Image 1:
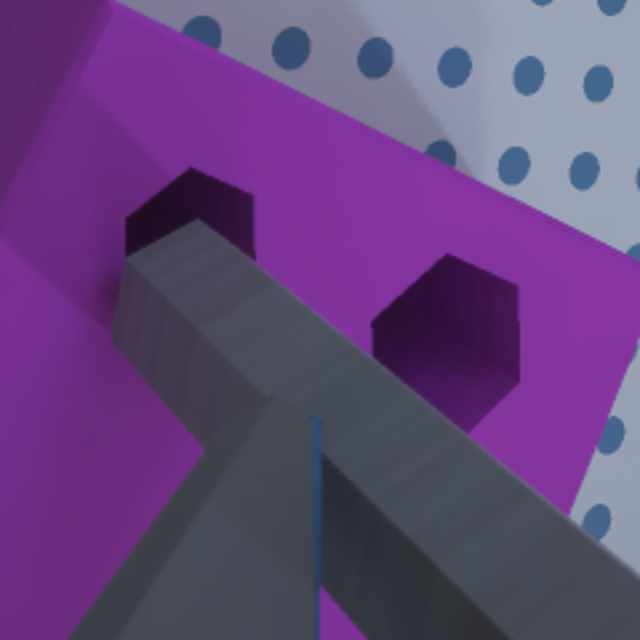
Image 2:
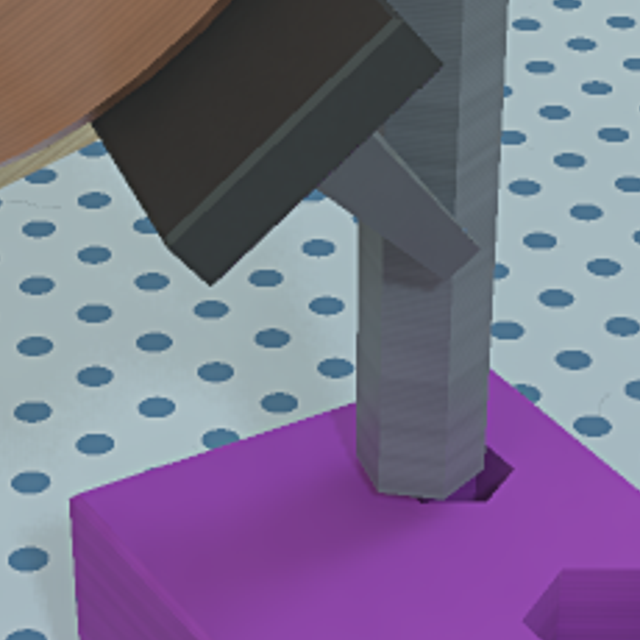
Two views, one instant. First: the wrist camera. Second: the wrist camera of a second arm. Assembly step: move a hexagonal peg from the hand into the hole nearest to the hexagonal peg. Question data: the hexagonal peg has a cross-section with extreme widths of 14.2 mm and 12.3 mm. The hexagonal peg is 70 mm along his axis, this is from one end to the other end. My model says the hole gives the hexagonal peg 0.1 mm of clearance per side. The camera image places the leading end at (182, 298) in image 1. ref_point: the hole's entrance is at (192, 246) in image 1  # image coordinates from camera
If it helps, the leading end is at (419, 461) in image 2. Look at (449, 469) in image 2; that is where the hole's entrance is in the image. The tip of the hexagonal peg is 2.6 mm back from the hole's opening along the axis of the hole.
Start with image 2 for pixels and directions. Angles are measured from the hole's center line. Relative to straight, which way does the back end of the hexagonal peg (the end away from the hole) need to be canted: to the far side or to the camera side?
Far side
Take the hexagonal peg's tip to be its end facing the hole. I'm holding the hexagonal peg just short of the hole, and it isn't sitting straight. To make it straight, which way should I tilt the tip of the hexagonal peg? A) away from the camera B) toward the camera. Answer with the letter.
B
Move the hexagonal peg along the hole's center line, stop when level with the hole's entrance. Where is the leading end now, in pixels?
(418, 480)
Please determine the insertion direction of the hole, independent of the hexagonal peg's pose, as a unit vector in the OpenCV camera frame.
[-0.01, 0.78, 0.62]
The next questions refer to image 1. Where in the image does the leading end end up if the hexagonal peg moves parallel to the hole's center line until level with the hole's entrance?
(172, 289)
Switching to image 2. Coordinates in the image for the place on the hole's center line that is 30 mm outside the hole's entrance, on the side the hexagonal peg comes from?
(460, 230)
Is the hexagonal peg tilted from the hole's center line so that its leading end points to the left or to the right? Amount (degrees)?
0°
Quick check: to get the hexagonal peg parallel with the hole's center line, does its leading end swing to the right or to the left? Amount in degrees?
0°
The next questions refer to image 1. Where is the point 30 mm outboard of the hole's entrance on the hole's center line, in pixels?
(354, 374)
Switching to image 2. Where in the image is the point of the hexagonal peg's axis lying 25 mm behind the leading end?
(425, 268)
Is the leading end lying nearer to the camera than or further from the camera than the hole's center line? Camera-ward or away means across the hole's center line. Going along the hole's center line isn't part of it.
Nearer
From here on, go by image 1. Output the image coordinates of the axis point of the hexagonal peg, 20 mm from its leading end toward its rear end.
(288, 400)
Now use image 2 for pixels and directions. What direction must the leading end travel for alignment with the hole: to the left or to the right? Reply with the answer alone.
Right
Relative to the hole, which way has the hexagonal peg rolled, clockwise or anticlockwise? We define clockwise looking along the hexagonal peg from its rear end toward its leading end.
Clockwise
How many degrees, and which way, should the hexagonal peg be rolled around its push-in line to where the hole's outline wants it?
12° counterclockwise.
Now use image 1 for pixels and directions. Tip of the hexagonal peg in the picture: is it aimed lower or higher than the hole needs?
higher
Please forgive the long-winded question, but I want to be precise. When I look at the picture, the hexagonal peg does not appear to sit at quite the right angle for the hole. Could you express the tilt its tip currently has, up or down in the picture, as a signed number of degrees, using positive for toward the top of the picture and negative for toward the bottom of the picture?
+3°
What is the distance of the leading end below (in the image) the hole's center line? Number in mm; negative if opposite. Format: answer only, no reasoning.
3.6
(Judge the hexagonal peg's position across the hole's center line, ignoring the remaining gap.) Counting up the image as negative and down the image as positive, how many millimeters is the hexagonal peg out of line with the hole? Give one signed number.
+3.6 mm
